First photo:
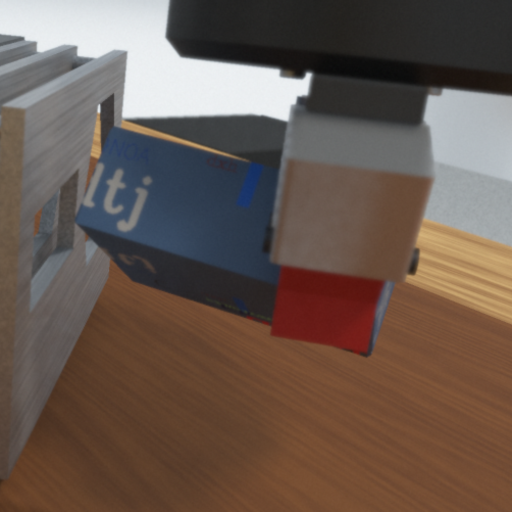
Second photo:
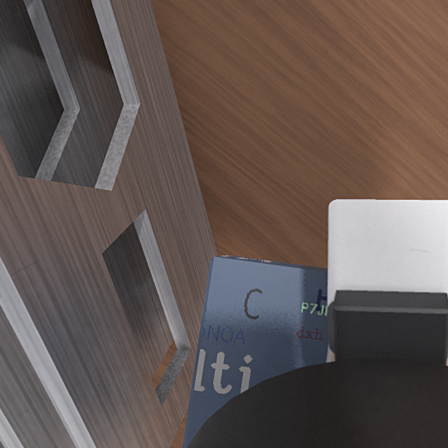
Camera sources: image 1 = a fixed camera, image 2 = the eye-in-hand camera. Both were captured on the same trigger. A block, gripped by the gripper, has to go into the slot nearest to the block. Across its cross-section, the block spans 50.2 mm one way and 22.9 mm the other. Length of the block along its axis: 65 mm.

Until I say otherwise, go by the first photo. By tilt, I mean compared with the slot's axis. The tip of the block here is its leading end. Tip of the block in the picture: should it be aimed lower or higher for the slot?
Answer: lower
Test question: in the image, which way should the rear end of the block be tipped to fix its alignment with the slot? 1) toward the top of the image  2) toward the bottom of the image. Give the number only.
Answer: 1
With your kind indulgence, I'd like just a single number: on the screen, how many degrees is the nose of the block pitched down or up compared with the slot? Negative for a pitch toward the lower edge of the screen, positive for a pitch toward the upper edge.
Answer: +9°
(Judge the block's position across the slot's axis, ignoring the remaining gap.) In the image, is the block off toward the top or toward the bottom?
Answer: Top
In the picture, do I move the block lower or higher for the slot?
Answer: Move it lower in the picture.
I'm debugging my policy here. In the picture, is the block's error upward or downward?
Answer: Upward
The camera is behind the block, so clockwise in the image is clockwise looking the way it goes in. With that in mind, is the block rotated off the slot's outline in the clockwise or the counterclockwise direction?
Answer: It's rotated off in the clockwise direction.
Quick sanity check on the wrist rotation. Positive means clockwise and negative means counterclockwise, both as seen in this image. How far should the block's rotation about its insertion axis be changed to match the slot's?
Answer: -31°
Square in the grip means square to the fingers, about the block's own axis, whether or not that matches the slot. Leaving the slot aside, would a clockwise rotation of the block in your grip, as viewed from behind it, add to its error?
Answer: Yes
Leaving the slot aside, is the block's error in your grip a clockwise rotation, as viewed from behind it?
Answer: Yes
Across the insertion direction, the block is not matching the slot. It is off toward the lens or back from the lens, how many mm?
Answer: Toward the lens, 8.9 mm.
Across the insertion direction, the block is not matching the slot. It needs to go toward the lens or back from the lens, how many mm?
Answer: Back from the lens, 8.9 mm.
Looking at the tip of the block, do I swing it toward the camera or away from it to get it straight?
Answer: Toward
